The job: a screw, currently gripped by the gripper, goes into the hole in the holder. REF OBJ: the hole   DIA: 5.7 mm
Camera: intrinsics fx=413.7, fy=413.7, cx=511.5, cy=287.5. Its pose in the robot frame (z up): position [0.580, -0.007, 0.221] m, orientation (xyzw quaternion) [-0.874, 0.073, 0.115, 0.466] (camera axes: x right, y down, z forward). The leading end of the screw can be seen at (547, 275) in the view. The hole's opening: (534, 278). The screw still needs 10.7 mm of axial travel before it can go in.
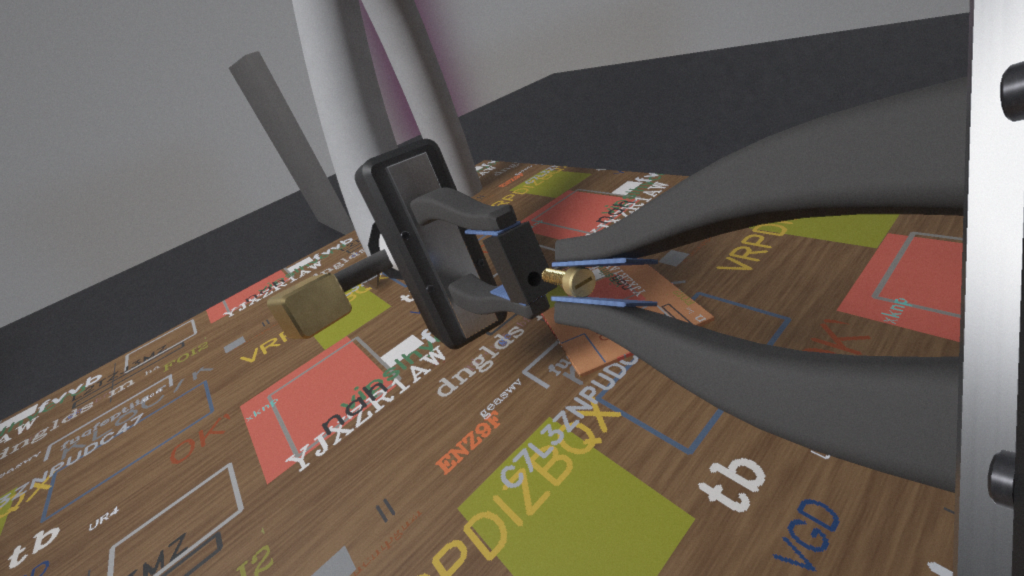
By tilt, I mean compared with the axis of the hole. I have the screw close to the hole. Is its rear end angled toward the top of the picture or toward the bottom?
Bottom

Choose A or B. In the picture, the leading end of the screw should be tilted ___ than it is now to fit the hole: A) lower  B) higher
A

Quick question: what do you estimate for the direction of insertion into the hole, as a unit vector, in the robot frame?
[-0.50, 0.78, -0.37]

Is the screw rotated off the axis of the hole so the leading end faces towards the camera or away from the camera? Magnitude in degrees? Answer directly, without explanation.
0°

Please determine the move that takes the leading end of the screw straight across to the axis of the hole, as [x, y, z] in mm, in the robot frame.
[-0.3, -0.7, -1.1]

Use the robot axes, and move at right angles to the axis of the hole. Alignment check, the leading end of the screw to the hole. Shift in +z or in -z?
-z

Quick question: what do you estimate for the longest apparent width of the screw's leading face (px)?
14

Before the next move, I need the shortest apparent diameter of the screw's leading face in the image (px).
12

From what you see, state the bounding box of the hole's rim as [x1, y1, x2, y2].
[527, 271, 540, 286]

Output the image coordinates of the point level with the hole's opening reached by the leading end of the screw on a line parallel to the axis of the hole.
(534, 275)
